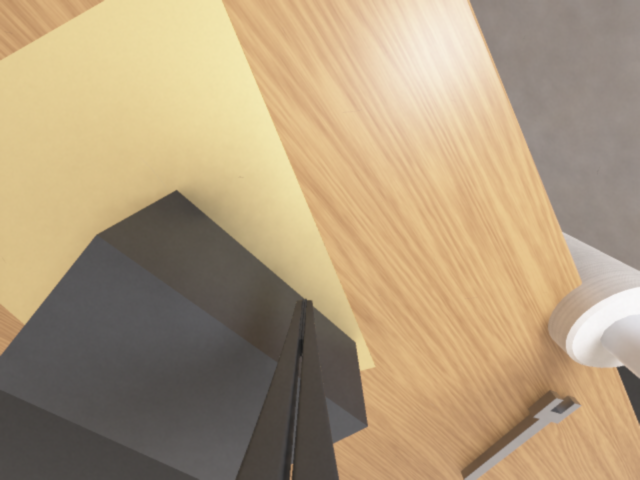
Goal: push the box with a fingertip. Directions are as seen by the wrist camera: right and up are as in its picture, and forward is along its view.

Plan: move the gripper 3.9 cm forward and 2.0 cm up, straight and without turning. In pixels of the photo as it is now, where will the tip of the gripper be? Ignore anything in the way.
(308, 264)

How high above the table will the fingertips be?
2.3 cm

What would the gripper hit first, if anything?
Nothing
